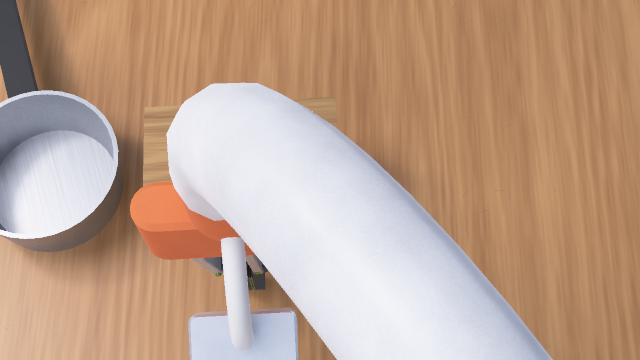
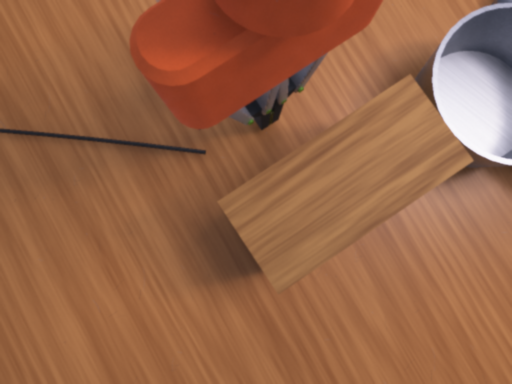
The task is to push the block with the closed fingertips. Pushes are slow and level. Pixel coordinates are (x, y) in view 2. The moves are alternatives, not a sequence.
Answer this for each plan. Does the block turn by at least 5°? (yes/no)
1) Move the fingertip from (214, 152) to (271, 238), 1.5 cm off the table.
yes
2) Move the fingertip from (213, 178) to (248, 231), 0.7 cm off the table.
yes
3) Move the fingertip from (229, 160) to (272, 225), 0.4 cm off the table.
yes
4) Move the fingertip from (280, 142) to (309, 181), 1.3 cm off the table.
no
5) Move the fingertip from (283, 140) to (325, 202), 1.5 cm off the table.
no
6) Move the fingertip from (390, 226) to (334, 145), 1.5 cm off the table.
yes
